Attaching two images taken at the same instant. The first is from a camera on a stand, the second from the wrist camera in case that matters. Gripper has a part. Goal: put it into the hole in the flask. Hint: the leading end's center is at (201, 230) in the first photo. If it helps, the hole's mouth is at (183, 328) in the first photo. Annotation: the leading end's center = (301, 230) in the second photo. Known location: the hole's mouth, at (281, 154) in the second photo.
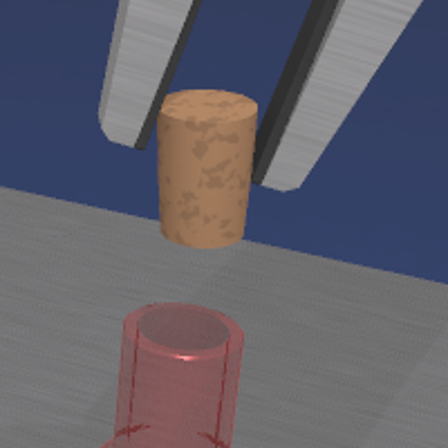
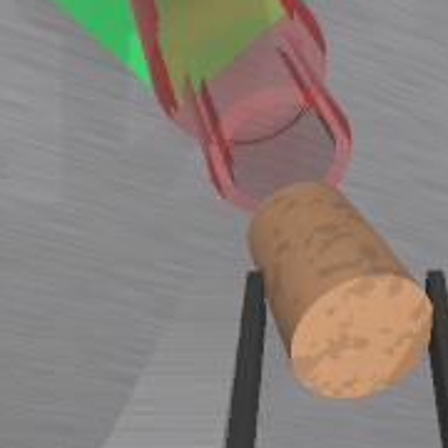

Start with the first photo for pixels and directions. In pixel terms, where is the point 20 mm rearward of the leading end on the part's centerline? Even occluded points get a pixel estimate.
(206, 124)
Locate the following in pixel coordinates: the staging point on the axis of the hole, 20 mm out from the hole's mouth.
(194, 226)
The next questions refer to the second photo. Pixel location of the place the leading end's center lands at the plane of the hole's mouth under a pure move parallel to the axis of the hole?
(270, 160)
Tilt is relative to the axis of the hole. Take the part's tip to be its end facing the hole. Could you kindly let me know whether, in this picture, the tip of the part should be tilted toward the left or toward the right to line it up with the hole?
The tip should be tilted toward the right.
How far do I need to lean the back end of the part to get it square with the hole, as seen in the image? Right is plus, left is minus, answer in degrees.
-4°
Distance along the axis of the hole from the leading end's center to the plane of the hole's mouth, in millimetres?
18.9 mm
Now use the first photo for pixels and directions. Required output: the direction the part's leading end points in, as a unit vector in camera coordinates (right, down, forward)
[0.01, 0.93, 0.37]
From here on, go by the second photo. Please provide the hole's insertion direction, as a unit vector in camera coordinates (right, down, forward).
[-0.27, -0.52, 0.81]
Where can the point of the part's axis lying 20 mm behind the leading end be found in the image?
(353, 320)
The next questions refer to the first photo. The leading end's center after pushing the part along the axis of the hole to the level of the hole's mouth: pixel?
(191, 326)
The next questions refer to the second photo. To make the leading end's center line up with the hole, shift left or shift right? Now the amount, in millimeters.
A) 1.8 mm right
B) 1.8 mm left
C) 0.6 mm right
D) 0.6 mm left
A
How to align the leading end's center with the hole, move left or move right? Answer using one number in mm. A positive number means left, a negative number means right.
-1.8
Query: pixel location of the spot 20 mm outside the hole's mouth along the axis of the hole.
(315, 228)
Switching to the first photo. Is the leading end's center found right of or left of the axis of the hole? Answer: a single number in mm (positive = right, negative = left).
+1.4
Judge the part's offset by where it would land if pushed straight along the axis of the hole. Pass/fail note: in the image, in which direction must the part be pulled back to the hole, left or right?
Left
